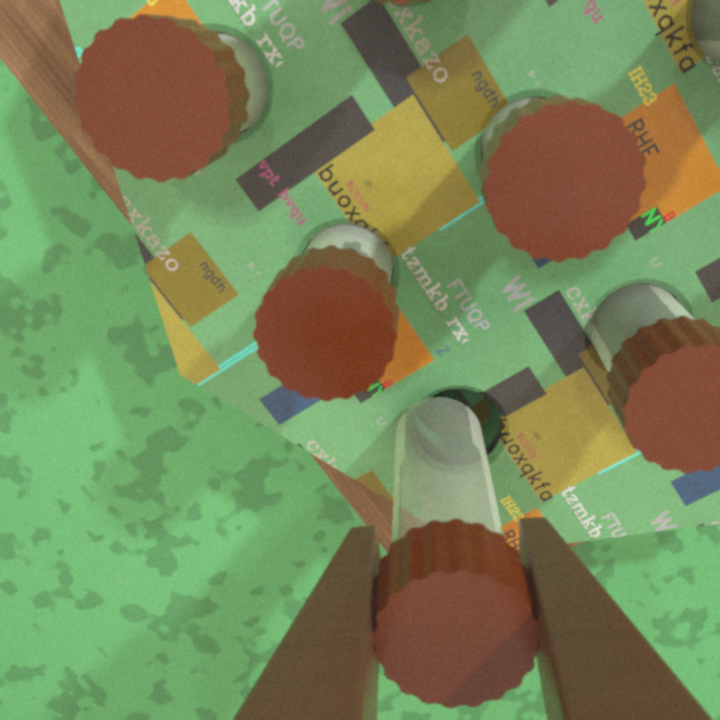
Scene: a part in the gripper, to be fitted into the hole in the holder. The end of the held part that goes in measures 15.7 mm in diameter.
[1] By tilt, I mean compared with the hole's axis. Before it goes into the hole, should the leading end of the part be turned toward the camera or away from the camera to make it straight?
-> toward
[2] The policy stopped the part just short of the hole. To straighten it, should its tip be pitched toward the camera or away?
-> Its tip should be pitched toward the camera.
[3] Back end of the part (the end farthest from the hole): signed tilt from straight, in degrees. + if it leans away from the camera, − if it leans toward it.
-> -3°
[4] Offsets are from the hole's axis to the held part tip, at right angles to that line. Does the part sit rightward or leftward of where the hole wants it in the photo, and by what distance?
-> Leftward, 3.7 mm
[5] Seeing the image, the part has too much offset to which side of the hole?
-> The left
